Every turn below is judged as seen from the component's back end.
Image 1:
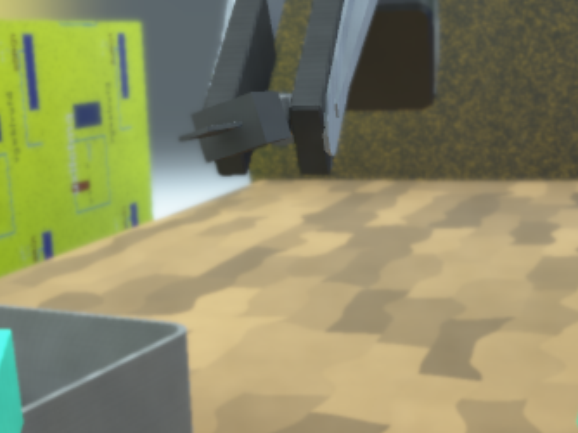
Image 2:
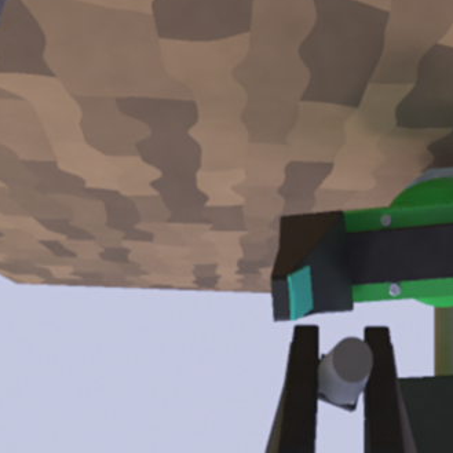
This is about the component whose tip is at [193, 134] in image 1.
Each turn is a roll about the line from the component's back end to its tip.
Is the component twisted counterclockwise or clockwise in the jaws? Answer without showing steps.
clockwise
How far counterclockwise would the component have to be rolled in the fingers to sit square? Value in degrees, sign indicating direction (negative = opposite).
17
